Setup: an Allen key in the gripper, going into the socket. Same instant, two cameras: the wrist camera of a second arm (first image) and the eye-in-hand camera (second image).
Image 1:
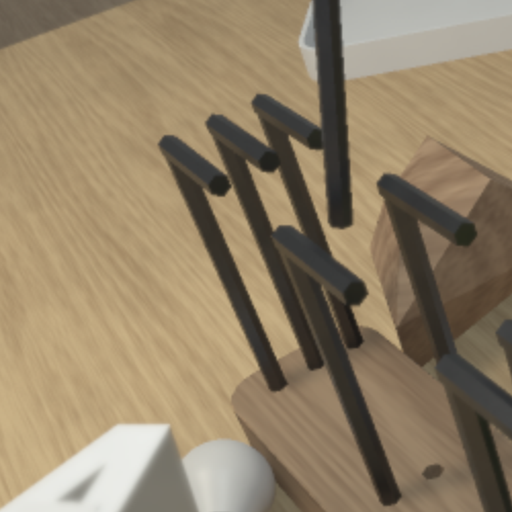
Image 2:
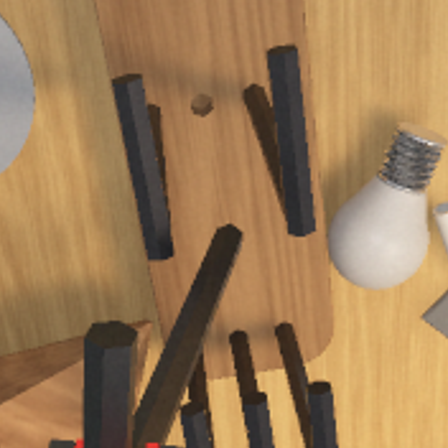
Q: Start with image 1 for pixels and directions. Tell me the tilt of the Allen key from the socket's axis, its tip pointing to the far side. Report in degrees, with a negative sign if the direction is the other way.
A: -5
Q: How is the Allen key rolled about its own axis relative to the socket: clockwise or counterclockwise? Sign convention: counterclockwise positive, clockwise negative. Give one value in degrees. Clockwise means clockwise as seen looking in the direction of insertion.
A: -14
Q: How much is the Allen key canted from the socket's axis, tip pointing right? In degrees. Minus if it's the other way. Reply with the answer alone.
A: -15
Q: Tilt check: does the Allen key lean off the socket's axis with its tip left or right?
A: left
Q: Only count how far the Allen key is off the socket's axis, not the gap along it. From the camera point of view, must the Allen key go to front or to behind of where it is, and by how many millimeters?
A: To front, 3 mm
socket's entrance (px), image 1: (433, 471)
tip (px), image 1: (340, 225)
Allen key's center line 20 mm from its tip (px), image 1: (334, 133)
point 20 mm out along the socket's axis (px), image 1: (412, 412)
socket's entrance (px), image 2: (201, 105)
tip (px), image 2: (229, 236)
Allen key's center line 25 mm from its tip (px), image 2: (202, 303)
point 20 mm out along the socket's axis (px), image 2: (207, 130)
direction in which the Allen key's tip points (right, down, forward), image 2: [0.23, -0.57, 0.79]
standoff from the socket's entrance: 72 mm
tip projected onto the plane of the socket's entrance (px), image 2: (204, 118)
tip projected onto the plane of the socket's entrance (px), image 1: (426, 465)
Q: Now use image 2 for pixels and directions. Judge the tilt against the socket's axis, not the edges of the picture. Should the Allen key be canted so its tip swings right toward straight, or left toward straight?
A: Left
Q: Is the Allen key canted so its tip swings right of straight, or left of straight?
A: Right
